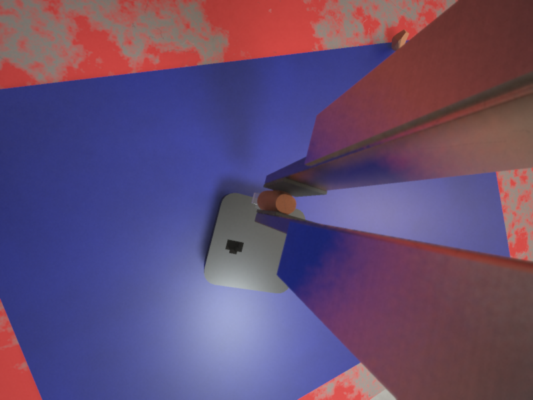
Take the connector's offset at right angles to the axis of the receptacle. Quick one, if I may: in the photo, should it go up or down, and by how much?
Down, 34 mm

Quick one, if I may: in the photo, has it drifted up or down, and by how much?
Up, 34 mm

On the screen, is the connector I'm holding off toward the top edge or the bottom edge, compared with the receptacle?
top

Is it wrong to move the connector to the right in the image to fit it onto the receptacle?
Yes

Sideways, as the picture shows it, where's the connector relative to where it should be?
Too far right
